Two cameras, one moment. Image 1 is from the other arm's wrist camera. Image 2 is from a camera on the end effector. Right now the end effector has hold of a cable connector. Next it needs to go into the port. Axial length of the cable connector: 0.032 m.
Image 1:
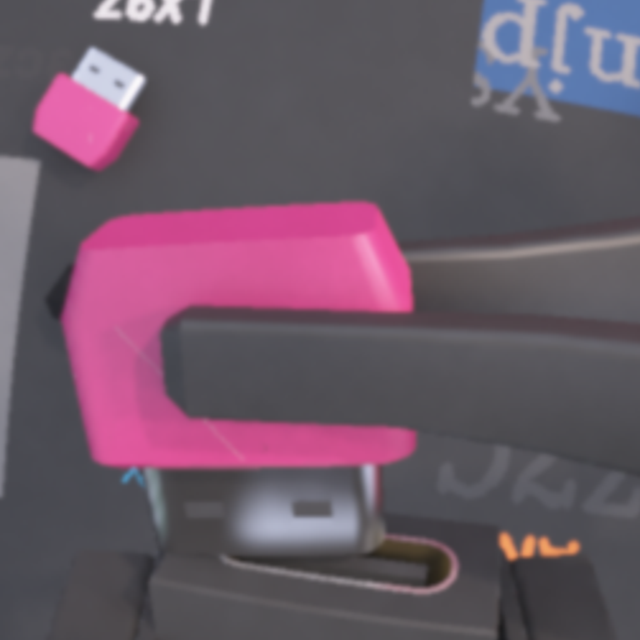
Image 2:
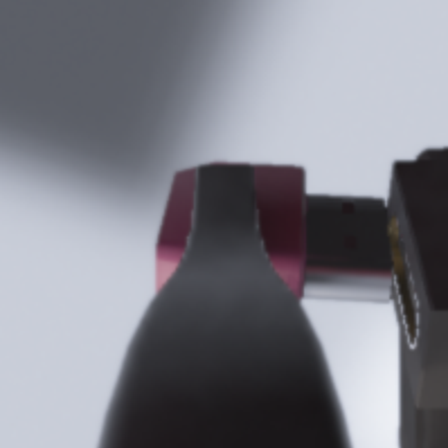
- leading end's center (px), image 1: (269, 535)
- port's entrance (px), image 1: (334, 553)
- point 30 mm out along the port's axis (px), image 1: (343, 265)
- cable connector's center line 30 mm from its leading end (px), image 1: (232, 245)
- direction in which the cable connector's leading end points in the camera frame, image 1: [0.05, 0.93, 0.37]
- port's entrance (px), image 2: (402, 276)
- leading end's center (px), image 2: (387, 247)
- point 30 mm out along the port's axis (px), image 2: (185, 276)
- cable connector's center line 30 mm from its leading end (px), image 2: (179, 236)
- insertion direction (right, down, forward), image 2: [1.00, 0.00, 0.02]
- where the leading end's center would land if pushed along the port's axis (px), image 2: (395, 247)
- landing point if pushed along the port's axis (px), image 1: (269, 545)
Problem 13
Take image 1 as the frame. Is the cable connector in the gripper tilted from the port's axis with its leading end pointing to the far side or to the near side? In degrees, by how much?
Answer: near side, 0.9°
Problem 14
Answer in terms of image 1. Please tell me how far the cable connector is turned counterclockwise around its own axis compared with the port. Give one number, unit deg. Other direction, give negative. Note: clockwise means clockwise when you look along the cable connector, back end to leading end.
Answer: 7.9
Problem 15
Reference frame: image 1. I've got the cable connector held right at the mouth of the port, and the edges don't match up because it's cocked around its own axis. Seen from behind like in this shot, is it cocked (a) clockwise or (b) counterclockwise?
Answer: b
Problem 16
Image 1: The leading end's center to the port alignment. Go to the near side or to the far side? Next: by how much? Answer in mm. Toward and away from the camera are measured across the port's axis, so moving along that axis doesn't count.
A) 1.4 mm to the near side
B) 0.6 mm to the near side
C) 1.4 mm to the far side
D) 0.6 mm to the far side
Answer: A
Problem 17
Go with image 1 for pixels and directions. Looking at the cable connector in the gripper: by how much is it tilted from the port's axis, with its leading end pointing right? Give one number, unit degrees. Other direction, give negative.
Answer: 5.2
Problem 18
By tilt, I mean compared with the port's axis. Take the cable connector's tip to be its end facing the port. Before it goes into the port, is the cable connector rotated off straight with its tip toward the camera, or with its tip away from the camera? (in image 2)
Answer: It's rotated with its tip toward the camera.
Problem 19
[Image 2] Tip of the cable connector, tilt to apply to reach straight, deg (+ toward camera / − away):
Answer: -4.3°
